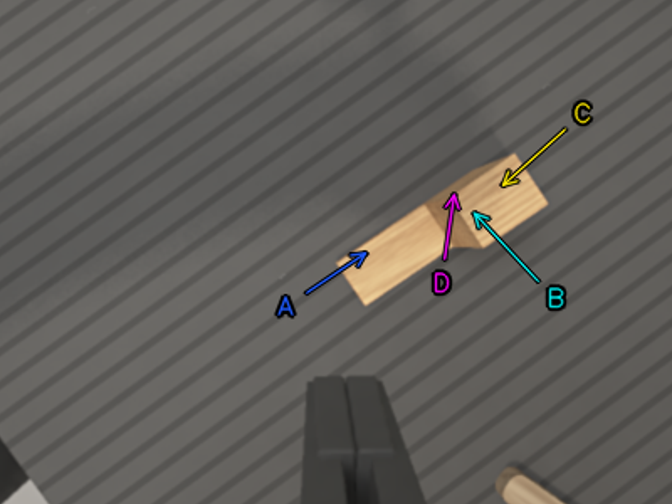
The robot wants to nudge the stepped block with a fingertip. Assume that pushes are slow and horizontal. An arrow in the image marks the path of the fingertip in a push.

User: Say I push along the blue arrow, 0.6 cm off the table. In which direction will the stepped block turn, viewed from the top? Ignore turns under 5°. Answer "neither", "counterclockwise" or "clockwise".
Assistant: neither
